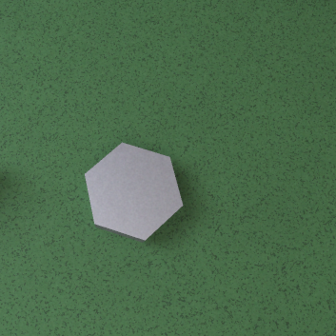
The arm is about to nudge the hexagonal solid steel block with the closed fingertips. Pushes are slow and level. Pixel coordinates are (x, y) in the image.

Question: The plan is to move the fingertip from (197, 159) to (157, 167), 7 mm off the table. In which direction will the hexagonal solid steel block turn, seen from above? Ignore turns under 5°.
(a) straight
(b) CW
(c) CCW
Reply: c
